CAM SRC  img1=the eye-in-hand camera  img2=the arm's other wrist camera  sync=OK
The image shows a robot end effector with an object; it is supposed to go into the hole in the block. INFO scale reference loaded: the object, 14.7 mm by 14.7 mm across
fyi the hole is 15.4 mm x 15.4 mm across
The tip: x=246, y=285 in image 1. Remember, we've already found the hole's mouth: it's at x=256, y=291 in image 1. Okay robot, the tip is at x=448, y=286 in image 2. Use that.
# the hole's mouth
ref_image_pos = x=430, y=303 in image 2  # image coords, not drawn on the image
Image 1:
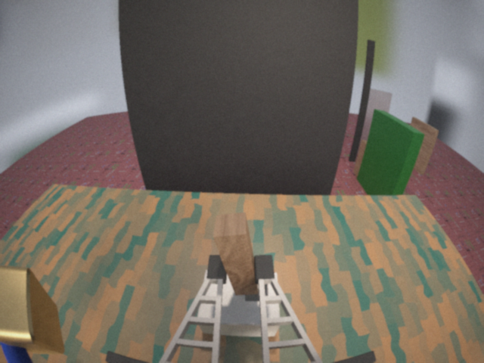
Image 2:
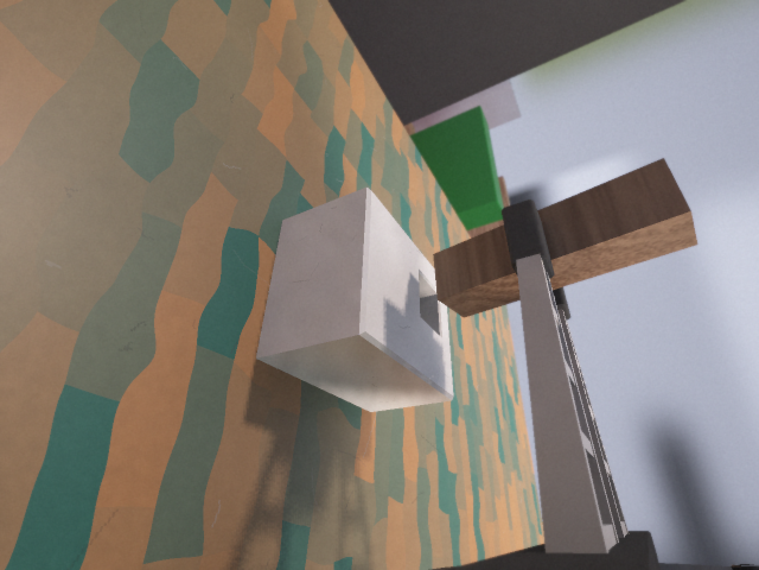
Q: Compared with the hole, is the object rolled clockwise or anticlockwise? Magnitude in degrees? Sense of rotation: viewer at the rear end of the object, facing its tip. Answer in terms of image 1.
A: anticlockwise, 3°
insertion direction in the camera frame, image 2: [-0.88, 0.25, 0.40]
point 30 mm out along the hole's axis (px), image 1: x=259, y=268
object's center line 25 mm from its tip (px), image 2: x=532, y=255
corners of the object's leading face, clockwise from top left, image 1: x=235, y=277, x=257, y=275, x=258, y=293, x=235, y=295
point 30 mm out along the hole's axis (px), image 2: x=529, y=279
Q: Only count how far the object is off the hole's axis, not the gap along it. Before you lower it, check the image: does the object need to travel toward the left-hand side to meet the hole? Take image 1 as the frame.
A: No
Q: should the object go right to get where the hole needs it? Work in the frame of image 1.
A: yes
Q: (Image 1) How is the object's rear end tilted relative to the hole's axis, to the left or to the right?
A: left
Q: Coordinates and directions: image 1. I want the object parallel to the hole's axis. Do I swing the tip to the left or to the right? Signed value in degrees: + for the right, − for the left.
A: -9
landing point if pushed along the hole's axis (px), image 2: x=421, y=293
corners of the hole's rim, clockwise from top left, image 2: x=419, y=270, x=438, y=293, x=441, y=336, x=421, y=315
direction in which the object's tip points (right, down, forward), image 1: [0.15, 0.84, 0.51]
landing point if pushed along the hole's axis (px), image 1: x=246, y=291
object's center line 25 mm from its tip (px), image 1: x=240, y=264
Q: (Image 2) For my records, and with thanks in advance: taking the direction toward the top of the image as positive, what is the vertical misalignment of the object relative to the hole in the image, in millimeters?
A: +3.7 mm
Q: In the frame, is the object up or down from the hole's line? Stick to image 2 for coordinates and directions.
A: It's up from the line in the frame.
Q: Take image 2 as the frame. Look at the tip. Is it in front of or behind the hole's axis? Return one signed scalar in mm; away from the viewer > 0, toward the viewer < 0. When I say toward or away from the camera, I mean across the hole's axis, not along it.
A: -5.8
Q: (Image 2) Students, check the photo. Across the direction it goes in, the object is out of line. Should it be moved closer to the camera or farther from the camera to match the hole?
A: Farther
